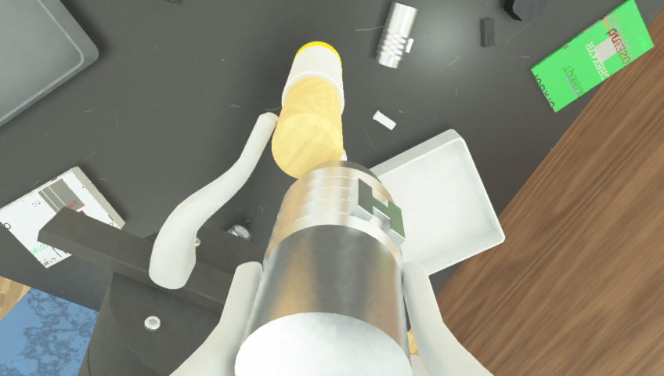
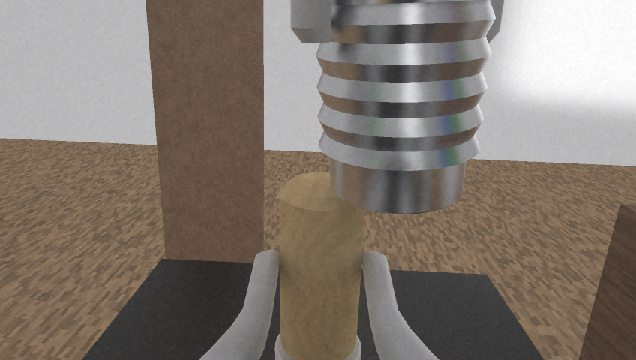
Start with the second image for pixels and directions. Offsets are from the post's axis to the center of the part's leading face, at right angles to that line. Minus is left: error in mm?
14.6 mm
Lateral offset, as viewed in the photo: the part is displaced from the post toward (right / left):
Right
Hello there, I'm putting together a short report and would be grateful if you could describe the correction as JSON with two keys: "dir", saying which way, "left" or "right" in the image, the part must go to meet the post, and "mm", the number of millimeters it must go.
{"dir": "left", "mm": 14.6}
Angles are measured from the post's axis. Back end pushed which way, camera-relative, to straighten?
Away from the camera.
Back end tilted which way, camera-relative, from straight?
Toward the camera.
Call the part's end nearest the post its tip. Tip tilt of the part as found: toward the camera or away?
As found, the tip is tilted 2° away from the camera.
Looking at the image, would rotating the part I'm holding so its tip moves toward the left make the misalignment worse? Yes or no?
No
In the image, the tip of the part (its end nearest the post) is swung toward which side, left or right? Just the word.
right
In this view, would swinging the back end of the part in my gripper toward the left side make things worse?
Yes
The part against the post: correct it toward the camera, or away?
away
